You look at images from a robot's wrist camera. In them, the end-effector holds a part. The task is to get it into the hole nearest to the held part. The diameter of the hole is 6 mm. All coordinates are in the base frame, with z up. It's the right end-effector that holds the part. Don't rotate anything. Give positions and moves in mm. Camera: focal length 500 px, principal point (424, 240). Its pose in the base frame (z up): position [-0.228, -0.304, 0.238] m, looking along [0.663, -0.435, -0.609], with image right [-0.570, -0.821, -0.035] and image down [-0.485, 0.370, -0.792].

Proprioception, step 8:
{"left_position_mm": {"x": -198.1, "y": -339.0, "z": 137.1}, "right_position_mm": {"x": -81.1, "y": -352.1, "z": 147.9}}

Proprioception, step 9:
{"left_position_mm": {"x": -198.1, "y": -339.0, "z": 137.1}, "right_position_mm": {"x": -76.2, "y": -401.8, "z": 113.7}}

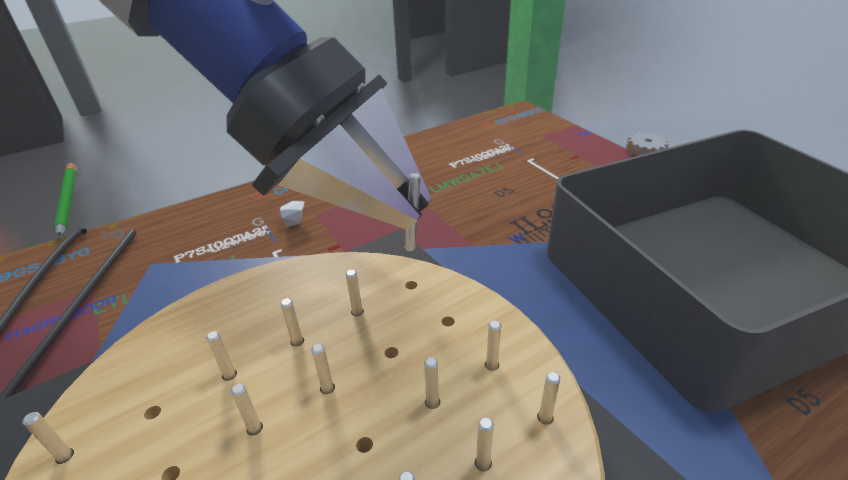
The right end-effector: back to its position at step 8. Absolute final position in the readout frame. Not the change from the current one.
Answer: {"x": -81.1, "y": -352.1, "z": 147.9}
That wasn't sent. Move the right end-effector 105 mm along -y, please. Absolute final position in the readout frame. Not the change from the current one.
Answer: {"x": -76.2, "y": -506.8, "z": 113.7}
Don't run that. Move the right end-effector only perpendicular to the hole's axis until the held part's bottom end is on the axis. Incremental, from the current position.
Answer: {"x": 0.4, "y": 0.4, "z": 0.0}
